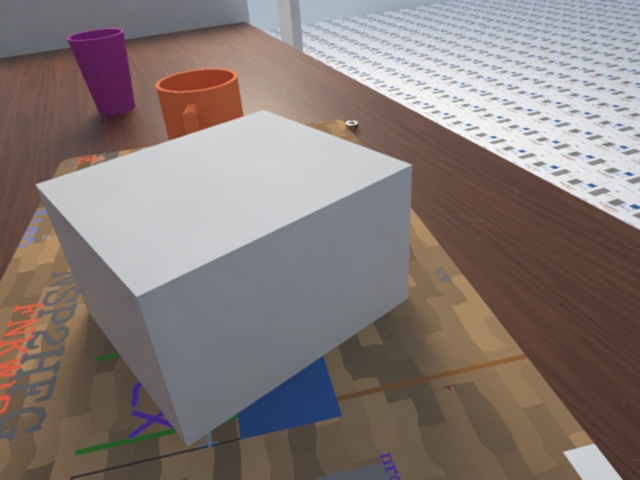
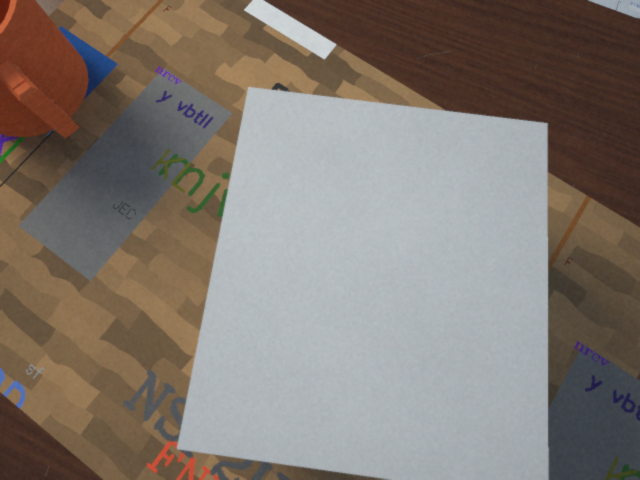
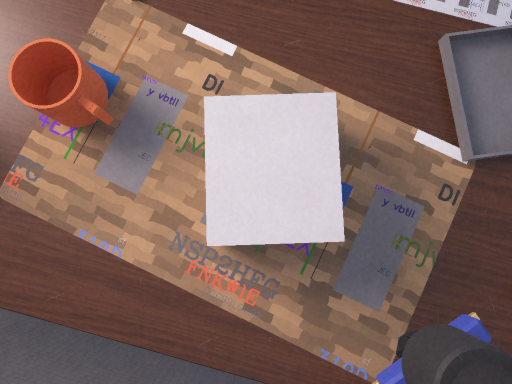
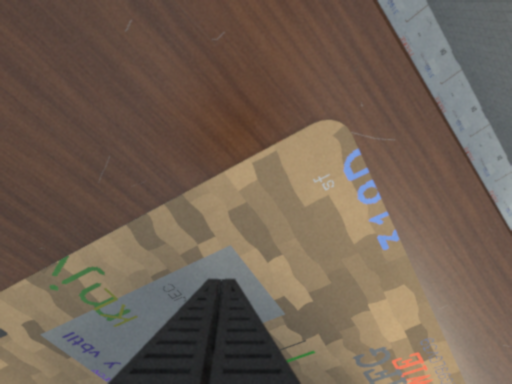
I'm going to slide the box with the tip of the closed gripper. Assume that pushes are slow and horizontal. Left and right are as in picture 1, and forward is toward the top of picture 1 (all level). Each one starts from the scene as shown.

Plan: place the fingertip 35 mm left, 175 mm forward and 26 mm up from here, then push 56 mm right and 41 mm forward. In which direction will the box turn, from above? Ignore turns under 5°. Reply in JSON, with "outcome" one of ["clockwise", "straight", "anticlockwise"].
{"outcome": "straight"}

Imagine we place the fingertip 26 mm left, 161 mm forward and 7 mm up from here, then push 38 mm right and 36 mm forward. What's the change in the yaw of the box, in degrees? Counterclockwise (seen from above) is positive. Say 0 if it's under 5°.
0
